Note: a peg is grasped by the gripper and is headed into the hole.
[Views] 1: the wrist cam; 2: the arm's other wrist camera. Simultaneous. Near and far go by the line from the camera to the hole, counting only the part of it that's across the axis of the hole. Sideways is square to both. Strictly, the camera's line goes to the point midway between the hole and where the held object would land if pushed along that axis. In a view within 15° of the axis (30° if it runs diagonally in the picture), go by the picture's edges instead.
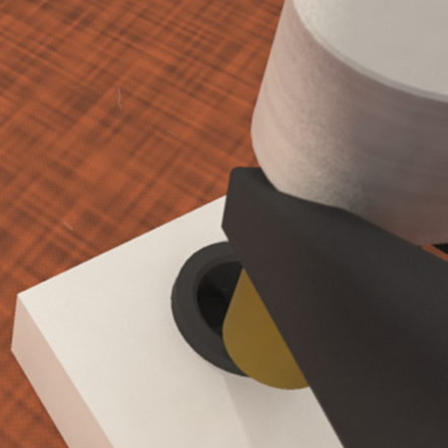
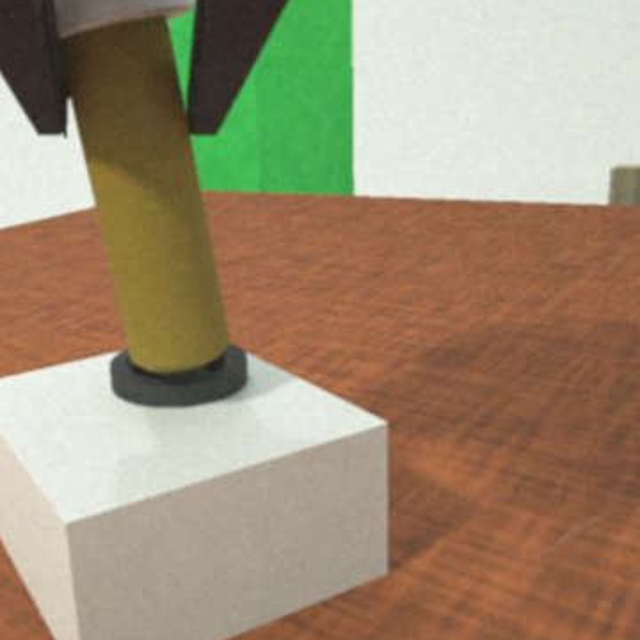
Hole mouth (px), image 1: (248, 301)
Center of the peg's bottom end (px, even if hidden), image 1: (276, 342)
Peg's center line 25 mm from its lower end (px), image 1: (303, 291)
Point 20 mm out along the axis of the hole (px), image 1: (277, 259)
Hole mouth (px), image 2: (177, 359)
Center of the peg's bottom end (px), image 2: (182, 355)
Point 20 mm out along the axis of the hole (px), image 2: (171, 280)
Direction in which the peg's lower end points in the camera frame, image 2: [0.21, 0.94, 0.26]
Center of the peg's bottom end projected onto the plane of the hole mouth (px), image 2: (183, 378)
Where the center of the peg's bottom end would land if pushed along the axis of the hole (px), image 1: (268, 352)

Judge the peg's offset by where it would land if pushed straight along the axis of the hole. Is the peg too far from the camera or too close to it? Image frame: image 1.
Too close to the camera, by 8.5 mm.

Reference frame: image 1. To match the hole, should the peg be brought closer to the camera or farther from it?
Farther

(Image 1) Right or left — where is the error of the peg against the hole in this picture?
Right

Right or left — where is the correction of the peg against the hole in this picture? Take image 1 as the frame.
Left

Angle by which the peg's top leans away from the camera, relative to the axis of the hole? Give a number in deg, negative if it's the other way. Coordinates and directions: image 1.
-5

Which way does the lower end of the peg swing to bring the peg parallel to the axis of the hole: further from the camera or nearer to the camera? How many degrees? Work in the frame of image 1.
Nearer, 5°

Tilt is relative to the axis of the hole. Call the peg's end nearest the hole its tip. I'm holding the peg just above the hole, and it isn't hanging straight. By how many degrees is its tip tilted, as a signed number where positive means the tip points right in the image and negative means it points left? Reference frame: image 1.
5°
